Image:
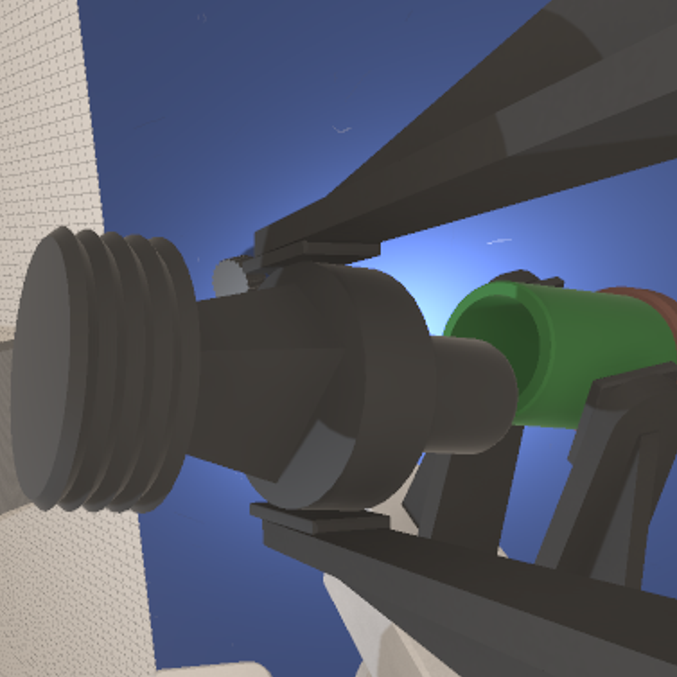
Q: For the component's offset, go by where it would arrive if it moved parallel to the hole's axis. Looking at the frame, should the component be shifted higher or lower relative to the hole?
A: Higher

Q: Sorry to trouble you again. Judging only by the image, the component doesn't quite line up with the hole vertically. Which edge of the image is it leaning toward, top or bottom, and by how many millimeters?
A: Bottom, 7.7 mm

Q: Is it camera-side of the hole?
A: Yes.

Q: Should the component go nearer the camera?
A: No
